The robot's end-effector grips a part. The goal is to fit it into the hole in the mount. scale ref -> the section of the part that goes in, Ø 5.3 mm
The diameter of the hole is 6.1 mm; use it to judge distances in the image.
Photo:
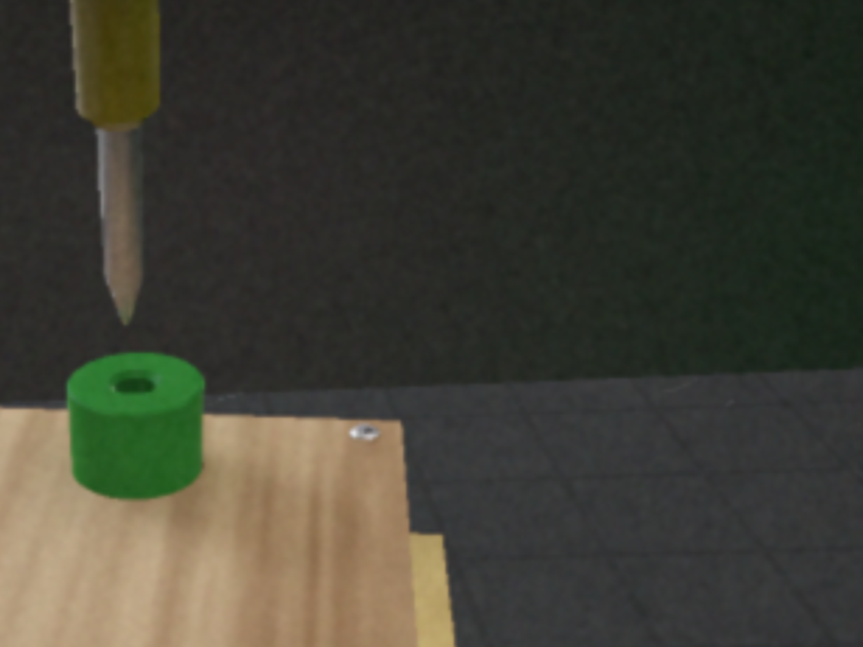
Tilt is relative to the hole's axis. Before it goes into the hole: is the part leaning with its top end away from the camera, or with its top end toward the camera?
toward
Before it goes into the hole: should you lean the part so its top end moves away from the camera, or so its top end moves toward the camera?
away
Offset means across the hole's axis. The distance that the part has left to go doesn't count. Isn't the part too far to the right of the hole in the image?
No
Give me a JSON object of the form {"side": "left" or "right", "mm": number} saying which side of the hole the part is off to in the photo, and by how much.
{"side": "left", "mm": 1.0}
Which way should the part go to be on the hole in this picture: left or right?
right
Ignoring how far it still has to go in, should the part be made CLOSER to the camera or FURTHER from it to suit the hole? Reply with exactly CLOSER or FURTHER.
FURTHER
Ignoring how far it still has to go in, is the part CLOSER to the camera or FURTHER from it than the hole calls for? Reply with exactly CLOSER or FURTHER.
CLOSER
